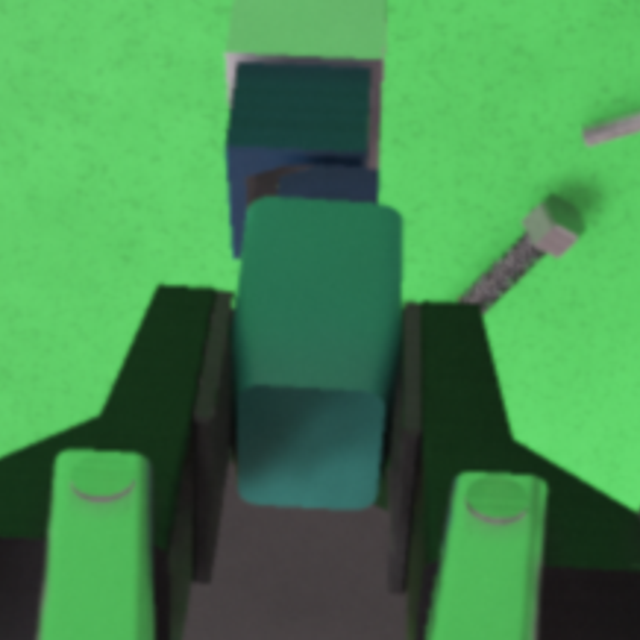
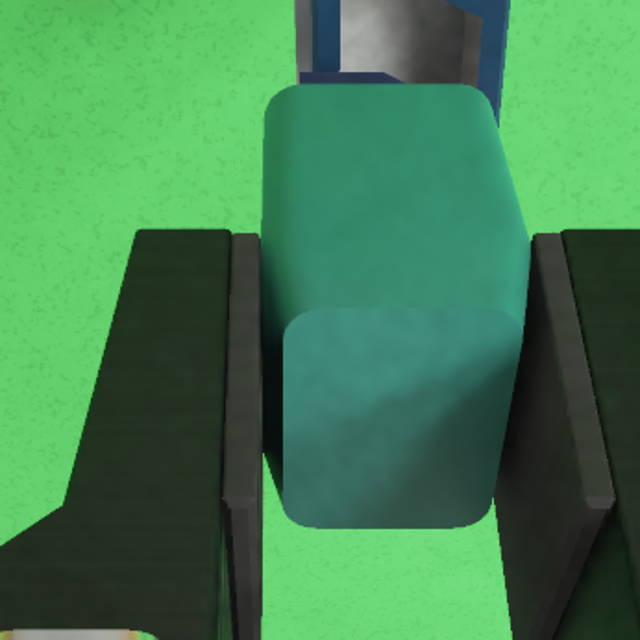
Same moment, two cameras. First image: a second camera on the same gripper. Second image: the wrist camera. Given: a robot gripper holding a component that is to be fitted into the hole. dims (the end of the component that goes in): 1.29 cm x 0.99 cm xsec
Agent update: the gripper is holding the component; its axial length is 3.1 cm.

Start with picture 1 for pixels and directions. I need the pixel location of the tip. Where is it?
(327, 212)
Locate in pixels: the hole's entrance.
(296, 210)
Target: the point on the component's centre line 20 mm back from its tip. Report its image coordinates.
(316, 359)
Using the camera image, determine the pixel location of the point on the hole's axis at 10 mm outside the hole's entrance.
(289, 283)
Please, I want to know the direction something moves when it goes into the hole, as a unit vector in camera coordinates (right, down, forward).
[0.02, -0.73, 0.68]
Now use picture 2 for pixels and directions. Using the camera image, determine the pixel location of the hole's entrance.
(408, 84)
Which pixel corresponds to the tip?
(364, 153)
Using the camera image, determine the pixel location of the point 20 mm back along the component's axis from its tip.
(381, 313)
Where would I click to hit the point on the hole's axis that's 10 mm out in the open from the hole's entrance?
(421, 139)
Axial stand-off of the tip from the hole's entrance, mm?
3.6 mm
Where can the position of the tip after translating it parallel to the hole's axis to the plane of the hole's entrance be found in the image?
(361, 134)
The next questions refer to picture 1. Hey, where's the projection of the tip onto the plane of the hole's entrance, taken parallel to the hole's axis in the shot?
(329, 186)
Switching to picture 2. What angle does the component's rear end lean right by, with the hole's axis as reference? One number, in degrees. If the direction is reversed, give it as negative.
-1
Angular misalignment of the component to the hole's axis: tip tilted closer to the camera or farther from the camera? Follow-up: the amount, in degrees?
5° closer
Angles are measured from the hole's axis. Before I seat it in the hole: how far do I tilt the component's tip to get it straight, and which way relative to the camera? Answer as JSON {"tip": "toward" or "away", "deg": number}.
{"tip": "away", "deg": 5}
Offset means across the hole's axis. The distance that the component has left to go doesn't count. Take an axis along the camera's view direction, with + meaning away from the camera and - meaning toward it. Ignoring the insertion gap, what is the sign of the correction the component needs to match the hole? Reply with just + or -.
-
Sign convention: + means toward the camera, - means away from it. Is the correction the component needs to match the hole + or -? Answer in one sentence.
The correction is +.
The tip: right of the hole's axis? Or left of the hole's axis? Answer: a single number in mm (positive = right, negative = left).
-4.1
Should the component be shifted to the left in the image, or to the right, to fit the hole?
It should be shifted to the right.
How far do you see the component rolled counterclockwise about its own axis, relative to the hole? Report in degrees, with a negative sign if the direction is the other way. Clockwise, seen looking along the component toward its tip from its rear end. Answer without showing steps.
-2
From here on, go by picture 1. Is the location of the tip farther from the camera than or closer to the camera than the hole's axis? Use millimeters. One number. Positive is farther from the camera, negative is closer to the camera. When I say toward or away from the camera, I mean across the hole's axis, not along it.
-4.0
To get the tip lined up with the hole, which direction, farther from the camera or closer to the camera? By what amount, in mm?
4.0 mm farther
